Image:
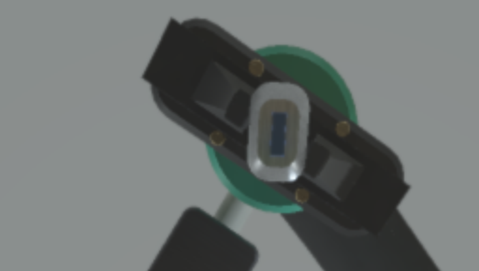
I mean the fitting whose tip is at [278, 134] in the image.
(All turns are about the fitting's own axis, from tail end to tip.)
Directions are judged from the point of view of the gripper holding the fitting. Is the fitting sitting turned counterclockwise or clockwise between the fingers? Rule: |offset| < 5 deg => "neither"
clockwise
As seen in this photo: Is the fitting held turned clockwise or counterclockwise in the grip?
counterclockwise
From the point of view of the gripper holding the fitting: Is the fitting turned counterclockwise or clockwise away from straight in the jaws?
clockwise
